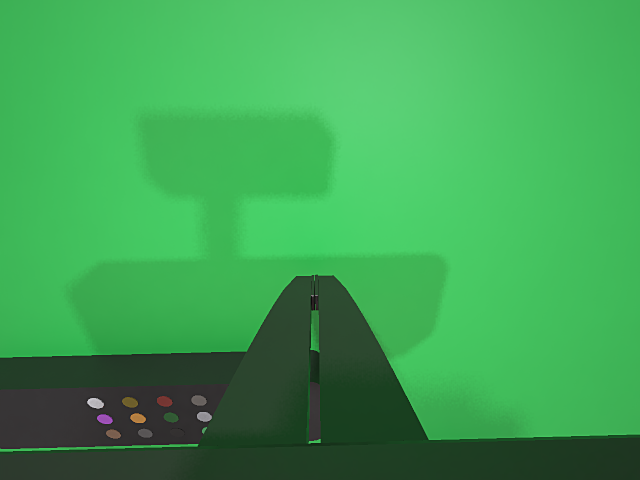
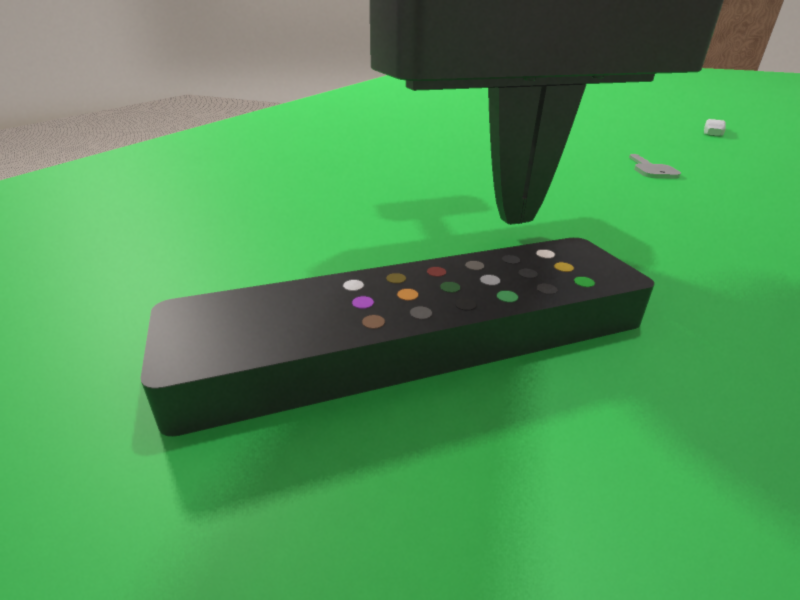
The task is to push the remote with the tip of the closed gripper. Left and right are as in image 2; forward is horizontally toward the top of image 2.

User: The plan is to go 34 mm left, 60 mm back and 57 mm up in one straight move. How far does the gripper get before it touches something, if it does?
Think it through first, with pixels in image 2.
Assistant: Path of the gripper's tip: [516, 221] to [479, 134]
Height above the table: 7 mm to 64 mm
Nothing is in the way.
Answer: All the way
